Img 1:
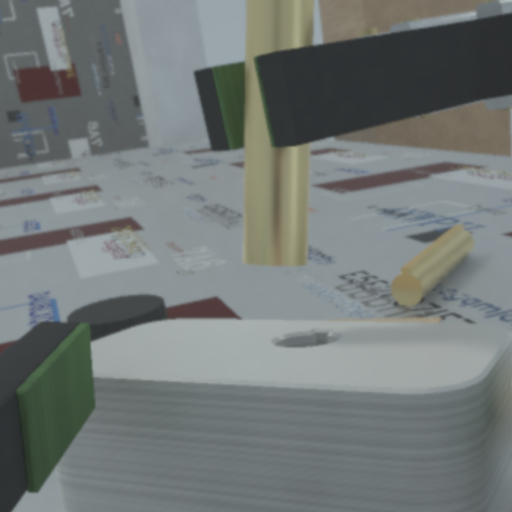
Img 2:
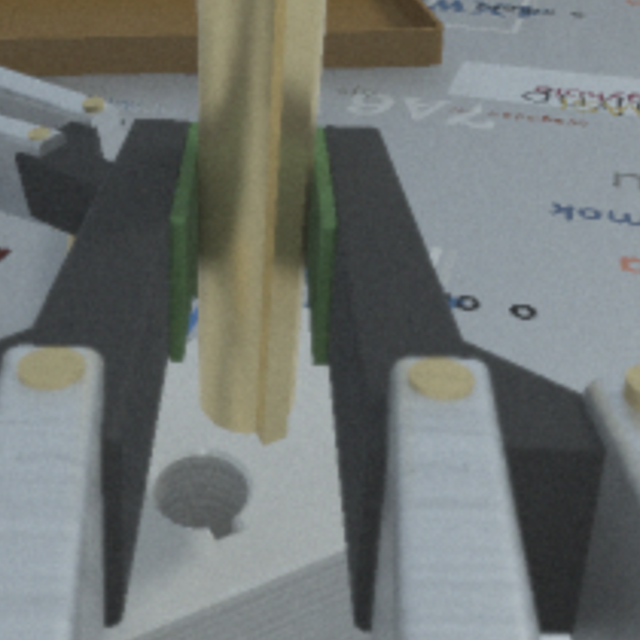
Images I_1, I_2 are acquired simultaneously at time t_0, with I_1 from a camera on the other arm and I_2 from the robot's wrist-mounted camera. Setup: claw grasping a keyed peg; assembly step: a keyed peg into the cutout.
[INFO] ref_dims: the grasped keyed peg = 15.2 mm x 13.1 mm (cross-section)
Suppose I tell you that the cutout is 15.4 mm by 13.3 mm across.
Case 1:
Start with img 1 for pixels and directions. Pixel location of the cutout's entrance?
(306, 338)
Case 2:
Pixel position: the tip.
(275, 263)
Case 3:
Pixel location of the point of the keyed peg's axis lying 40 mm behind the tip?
(279, 55)
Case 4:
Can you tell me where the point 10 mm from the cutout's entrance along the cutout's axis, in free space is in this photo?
(302, 290)
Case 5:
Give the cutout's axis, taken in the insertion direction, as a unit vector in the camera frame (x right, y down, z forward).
[0.07, 0.97, 0.25]
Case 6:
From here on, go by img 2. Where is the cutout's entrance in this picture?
(201, 486)
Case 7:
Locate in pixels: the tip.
(247, 394)
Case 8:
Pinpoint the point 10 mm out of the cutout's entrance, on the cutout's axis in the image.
(203, 434)
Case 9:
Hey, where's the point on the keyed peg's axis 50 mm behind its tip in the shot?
(258, 81)
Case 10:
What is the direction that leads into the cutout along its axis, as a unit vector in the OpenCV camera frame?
[-0.08, 0.87, 0.49]
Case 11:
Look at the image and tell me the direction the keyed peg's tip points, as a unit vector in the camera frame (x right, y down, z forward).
[-0.06, 0.80, 0.59]
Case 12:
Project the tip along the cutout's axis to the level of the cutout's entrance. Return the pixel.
(241, 476)
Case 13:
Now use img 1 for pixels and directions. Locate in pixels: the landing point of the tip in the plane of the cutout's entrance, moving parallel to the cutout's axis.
(282, 337)
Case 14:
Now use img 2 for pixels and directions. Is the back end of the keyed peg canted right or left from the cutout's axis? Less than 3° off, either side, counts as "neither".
neither
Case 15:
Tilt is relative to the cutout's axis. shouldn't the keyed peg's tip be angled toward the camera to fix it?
yes
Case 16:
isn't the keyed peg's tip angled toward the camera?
no
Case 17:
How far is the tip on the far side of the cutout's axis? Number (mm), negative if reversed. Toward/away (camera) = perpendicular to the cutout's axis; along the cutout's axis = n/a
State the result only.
2.1
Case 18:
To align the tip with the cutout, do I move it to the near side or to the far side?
Near side
